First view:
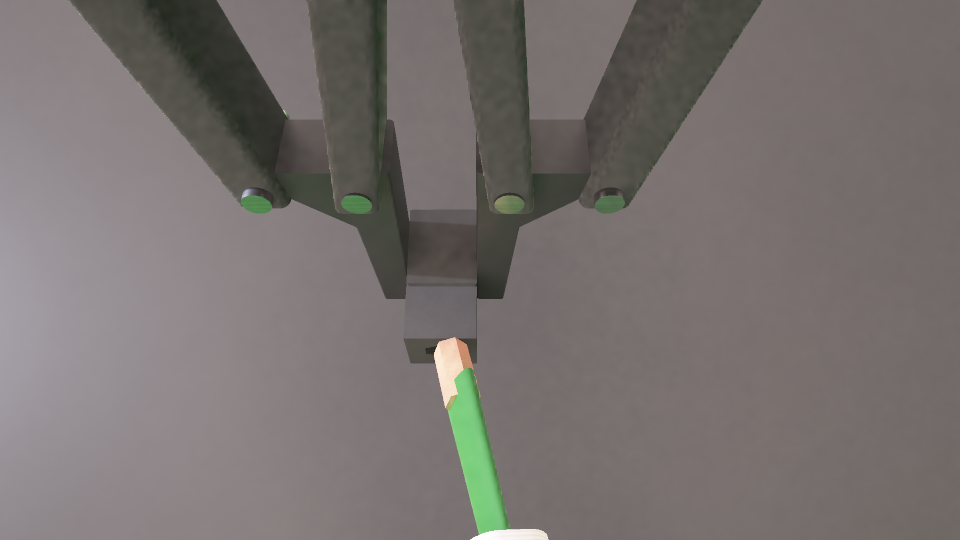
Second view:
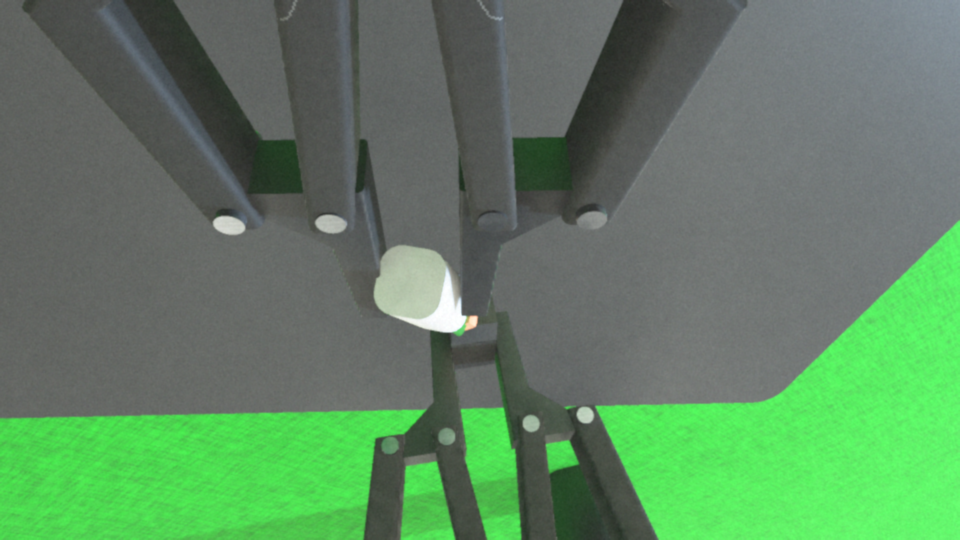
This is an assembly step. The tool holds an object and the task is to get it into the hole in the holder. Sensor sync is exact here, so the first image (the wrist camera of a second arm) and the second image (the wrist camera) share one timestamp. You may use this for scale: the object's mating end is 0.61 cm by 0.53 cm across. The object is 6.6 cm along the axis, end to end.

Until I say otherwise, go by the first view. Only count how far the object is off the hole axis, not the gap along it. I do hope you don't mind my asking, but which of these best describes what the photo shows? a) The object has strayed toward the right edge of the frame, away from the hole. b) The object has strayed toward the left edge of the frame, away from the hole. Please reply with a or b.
a

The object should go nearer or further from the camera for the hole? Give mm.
Further, 6 mm.

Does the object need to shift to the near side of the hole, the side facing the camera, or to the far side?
far

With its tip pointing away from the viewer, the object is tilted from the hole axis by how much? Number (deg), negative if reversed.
+22

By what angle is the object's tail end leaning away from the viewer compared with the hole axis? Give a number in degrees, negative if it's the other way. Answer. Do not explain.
-22

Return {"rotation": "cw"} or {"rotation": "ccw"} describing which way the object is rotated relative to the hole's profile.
{"rotation": "cw"}

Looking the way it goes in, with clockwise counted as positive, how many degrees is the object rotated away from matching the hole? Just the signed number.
+22

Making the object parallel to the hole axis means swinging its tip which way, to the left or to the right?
right
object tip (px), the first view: (450, 348)
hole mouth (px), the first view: (442, 351)
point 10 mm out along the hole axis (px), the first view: (440, 404)
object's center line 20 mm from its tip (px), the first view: (473, 443)
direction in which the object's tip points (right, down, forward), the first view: [-0.21, -0.66, 0.72]
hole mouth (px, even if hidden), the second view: (470, 304)
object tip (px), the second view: (467, 319)
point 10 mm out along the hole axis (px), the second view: (470, 284)
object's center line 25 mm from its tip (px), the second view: (451, 308)
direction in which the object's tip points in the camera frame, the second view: [0.13, 0.17, 0.98]
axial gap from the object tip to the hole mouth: 1 mm
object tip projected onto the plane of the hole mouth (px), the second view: (467, 321)
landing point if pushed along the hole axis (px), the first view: (450, 341)
